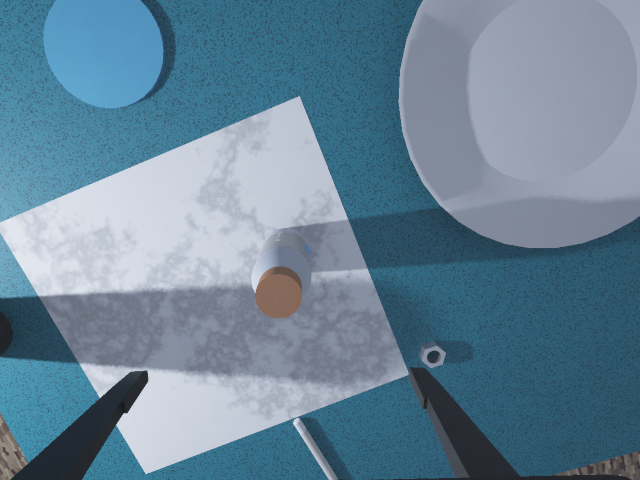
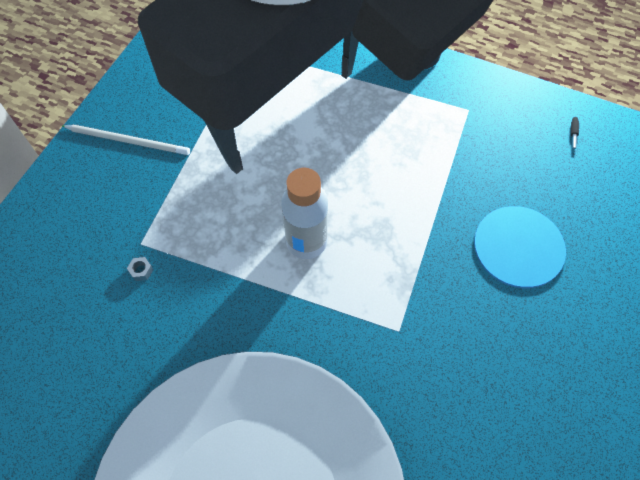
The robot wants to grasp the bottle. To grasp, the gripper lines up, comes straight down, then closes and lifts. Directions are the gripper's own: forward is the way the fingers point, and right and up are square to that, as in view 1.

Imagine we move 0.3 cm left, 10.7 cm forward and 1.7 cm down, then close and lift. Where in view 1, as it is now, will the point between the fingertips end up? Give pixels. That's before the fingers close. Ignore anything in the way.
[285, 309]

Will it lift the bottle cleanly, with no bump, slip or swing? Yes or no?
No

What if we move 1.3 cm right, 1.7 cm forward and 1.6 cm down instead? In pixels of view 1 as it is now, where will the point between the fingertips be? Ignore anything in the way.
[311, 385]

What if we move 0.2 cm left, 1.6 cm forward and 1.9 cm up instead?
[276, 312]

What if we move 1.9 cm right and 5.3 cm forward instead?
[321, 318]

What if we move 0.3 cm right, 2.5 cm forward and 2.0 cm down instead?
[290, 383]
